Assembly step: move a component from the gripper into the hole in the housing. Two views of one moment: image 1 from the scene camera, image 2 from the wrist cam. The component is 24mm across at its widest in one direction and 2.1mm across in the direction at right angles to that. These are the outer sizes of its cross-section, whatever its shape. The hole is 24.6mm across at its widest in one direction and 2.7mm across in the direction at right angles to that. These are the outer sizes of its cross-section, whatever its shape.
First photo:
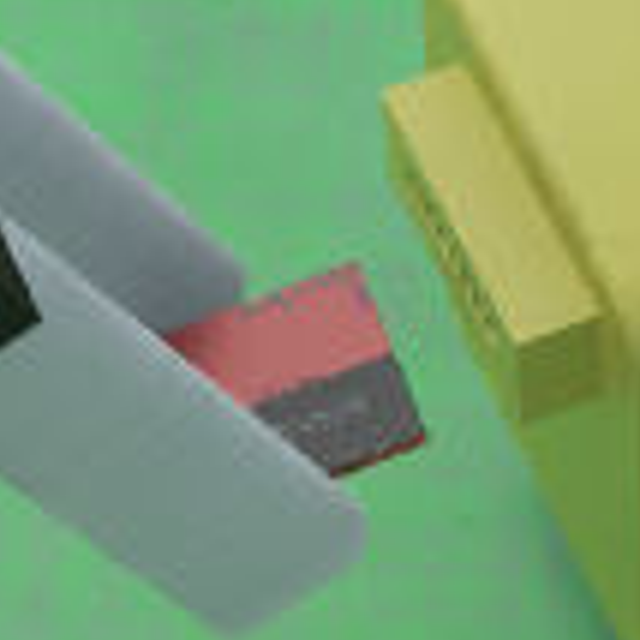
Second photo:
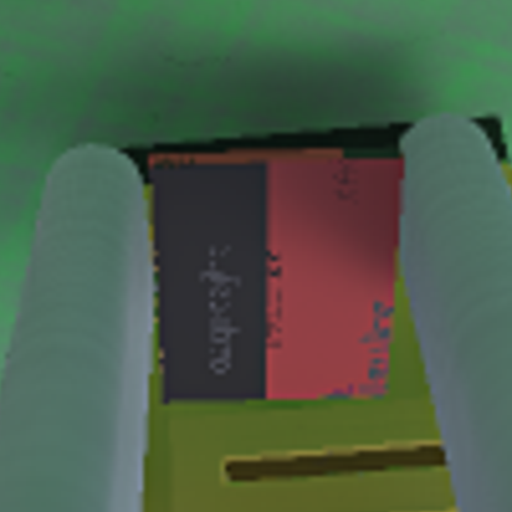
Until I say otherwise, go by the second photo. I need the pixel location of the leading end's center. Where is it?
(273, 393)

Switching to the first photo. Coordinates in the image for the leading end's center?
(392, 349)

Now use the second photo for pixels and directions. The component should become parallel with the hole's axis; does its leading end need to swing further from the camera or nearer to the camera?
Further

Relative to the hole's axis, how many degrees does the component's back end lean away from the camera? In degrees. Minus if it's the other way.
9.4

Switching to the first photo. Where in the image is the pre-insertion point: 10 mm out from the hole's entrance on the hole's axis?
(363, 289)

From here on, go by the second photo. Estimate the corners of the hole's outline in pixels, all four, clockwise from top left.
(225, 460), (445, 442), (448, 462), (226, 480)

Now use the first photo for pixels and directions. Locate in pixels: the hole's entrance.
(450, 258)

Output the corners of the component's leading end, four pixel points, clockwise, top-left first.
(355, 258), (426, 432), (430, 442), (359, 269)

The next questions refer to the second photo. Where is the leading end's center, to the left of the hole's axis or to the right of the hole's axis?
Left

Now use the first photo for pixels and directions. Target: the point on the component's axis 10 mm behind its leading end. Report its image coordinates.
(305, 384)

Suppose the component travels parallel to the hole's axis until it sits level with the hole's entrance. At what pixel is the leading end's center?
(474, 320)

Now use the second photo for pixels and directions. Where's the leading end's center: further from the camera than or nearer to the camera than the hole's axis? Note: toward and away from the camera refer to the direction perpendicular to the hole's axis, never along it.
Further

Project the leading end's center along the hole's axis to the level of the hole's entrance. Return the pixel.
(277, 441)

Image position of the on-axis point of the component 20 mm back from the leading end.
(275, 252)

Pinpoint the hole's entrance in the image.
(336, 461)

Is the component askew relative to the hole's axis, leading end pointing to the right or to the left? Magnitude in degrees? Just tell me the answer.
3.9 deg left

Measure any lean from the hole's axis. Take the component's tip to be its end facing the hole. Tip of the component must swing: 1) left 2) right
2

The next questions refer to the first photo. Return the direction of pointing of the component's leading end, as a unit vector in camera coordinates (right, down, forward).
[0.92, -0.37, 0.08]

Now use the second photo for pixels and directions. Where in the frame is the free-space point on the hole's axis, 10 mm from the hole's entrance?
(335, 411)
